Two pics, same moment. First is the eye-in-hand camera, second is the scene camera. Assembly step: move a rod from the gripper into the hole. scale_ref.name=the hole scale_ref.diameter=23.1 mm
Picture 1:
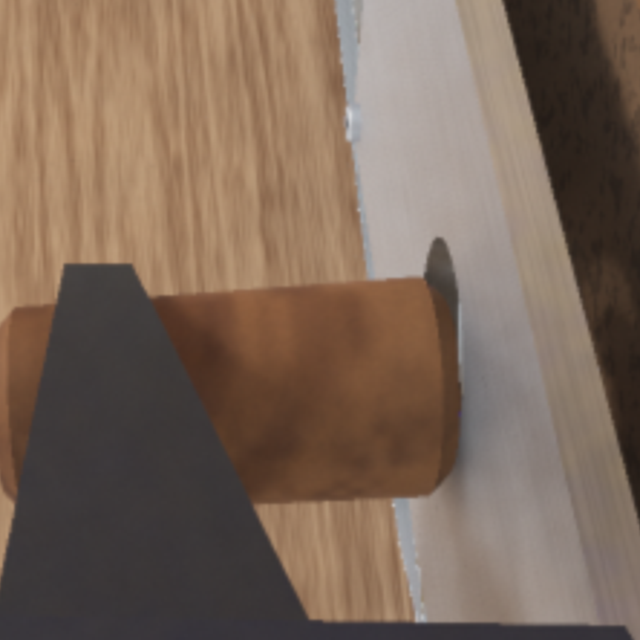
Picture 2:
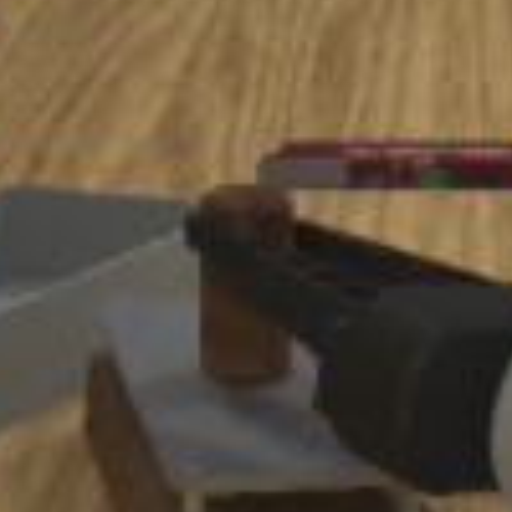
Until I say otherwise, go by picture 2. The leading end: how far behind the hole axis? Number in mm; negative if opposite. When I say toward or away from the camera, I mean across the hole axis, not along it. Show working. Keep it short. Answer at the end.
Picture 2: leading end at x=245, y=373, hole at x=248, y=369
Picture 1: leading end at x=441, y=386, hole at x=440, y=349
Let g be the gap along the axis, d the offset away from picture 2's camera, and s the offset to the right in picture 2
s ≈ -0.6 mm
In picture 2 it looks -0.9 mm out along the axis: 0.96 g + 0.29 d = -0.9
In picture 1 it looks 3.7 mm across the axis (down is positive): -0.88 d - 0.48 s = 3.7
Solving: g = 0.2 mm, d = -3.9 mm
Final answer: -3.9
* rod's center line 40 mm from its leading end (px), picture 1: x=56, y=409
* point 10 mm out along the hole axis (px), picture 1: x=340, y=356
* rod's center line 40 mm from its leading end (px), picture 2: x=247, y=216
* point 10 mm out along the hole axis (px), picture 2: x=248, y=331
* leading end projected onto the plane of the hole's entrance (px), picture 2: x=245, y=374
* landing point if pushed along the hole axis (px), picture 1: x=443, y=385
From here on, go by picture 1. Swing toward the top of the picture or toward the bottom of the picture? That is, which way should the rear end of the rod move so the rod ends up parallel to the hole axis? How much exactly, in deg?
0 degrees
